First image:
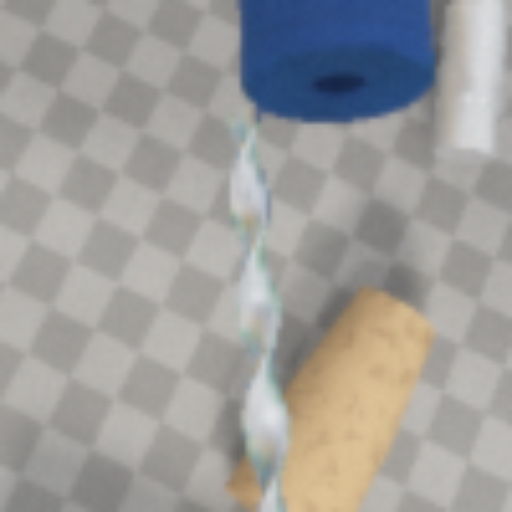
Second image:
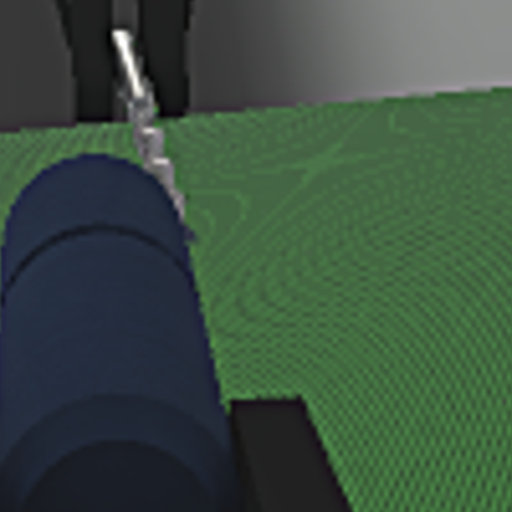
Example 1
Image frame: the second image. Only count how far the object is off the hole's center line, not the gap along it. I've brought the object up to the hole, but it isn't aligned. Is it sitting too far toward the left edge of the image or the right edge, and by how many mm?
The right edge, 7 mm

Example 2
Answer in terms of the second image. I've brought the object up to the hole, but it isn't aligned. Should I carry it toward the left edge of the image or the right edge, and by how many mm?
The left edge, 7 mm

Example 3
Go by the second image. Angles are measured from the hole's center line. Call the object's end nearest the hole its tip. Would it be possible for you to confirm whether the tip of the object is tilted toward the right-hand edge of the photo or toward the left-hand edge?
It is tilted toward the right-hand edge.

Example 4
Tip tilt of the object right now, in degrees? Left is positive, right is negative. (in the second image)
-2.3°
